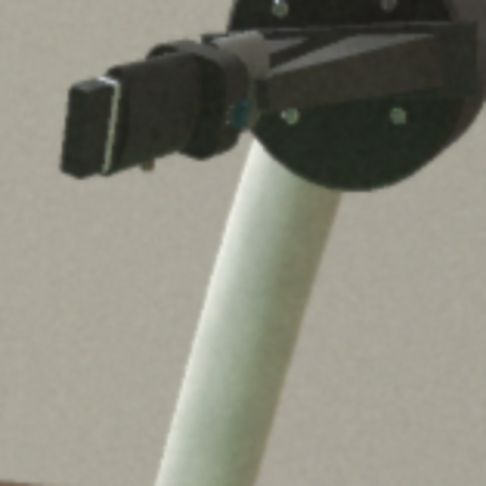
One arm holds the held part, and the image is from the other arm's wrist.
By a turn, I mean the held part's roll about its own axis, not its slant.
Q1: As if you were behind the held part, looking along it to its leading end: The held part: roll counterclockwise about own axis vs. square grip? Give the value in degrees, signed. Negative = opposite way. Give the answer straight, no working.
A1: 17.8

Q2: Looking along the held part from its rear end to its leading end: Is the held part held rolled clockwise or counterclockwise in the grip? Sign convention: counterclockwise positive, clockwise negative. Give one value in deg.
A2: 17.8

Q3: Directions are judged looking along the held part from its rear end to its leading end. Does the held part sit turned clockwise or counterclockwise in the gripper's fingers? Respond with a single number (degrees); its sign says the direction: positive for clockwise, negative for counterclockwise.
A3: -17.8
